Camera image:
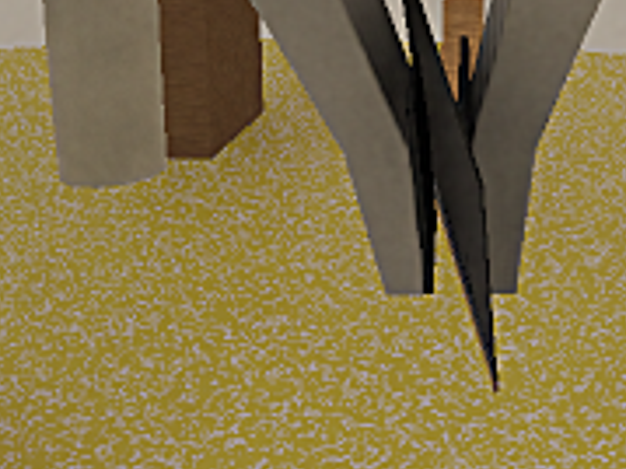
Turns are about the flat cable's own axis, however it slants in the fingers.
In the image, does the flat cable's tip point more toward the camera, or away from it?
away
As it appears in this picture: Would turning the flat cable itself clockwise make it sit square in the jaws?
yes
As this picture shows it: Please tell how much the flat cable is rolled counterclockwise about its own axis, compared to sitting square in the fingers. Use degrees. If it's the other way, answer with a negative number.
16
